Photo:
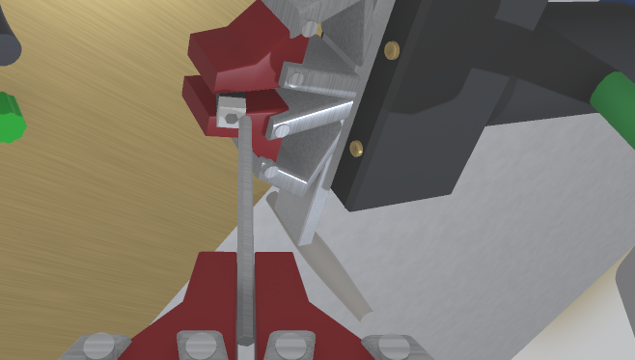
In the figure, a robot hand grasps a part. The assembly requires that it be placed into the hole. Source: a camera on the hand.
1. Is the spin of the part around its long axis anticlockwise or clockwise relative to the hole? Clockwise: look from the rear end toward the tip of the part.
Clockwise
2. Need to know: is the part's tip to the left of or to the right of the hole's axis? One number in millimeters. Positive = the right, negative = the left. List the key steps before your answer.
Tip at (245, 119), hole at (231, 118)
Gap along the axis ≈ 0.2 mm
Pushed straight in, it lands at (245, 119)
Its miss has a component of 13.7 px to the right
Scale that way ≈ 3.86 px/mm
Offset = 13.7 / 3.86 = 3.5 mm
Final answer: 3.5
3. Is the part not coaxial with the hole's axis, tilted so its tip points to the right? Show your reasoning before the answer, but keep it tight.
Tip at (245, 119)
50 mm back along its center line: (245, 268)
If it were straight, that would be at (258, 269)
The difference has a component of 12.9 px to the left
At about 5.14 px/mm, that's 12.9 / 5.14 = 2.5 mm
Its rear end leans asin(2.5 / 50) = 3° that way, so its tip points to the right
Final answer: Yes
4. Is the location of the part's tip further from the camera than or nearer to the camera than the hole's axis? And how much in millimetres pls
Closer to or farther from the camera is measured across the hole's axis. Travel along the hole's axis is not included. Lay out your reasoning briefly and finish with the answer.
Tip at (245, 119), hole at (231, 118)
Gap along the axis ≈ 0.2 mm
Pushed straight in, it lands at (245, 119)
Its miss has a component of 1.7 px further from the camera
Scale that way ≈ 3.15 px/mm
Offset = 1.7 / 3.15 = 0.5 mm
Final answer: Further, 0.5 mm
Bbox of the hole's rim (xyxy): [224, 113, 238, 124]
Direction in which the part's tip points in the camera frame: [0.01, -0.61, 0.79]
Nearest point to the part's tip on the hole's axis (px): (231, 119)
